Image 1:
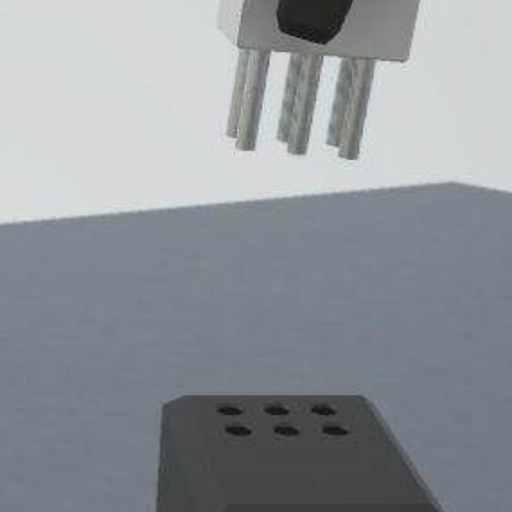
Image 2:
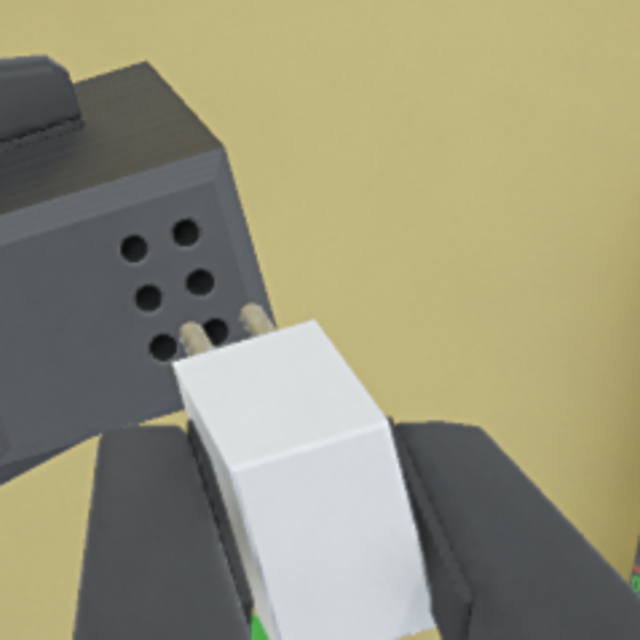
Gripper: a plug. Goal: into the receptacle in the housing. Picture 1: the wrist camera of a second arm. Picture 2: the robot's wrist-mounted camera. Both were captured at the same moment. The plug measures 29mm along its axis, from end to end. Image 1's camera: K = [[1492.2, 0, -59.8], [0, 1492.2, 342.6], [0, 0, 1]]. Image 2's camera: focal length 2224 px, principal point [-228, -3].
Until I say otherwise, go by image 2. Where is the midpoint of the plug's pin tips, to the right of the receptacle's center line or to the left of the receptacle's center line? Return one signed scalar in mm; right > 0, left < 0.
-0.6

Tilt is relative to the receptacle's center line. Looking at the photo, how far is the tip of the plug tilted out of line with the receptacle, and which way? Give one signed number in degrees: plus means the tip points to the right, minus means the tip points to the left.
-2°

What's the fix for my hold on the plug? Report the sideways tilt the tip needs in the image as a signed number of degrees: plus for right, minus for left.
2°

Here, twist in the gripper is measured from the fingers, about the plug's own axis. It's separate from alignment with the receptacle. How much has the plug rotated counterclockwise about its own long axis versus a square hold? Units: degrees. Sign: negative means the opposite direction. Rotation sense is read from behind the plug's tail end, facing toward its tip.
+16

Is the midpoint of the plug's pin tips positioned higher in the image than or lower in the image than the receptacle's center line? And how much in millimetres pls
higher, 1.6 mm

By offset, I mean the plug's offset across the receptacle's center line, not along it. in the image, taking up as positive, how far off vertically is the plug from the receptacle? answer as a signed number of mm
+1.6 mm

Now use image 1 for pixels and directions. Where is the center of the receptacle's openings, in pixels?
[282, 418]

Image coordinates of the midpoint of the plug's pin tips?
[290, 146]

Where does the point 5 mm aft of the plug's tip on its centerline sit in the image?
[299, 97]

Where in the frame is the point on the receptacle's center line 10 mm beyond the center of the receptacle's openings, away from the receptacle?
[290, 332]

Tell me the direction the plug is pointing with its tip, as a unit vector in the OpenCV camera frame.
[-0.08, 0.93, 0.37]

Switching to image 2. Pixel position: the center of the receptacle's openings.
[175, 291]

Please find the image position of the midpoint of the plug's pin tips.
[236, 380]

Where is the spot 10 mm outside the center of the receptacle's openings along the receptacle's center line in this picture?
[195, 324]

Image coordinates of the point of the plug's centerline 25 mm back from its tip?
[322, 525]

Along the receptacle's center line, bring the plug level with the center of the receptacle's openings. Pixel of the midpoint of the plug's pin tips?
[169, 275]

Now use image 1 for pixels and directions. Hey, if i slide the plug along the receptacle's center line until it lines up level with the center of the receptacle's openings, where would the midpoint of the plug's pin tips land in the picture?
[266, 419]
